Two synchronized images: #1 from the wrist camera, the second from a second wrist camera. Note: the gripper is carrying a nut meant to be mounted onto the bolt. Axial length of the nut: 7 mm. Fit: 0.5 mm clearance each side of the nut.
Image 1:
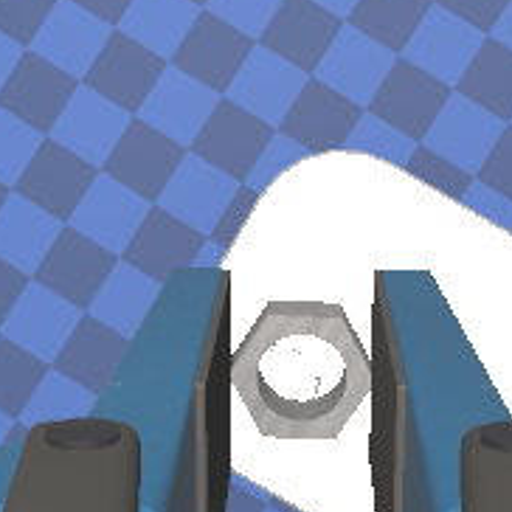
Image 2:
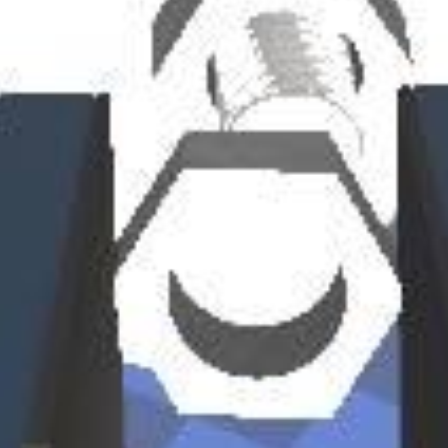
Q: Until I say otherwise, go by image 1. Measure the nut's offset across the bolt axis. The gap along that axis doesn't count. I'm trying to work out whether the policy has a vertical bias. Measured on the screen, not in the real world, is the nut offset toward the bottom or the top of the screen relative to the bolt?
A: Top

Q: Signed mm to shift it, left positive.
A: 2.3 mm

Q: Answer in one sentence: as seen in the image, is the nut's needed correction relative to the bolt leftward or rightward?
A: Its needed correction is leftward.

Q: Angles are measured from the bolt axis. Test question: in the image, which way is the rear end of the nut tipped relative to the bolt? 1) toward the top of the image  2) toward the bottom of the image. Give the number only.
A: 2

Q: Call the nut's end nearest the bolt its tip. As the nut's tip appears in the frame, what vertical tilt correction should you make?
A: Tip tilted down

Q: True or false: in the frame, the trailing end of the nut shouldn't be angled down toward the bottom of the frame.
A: True
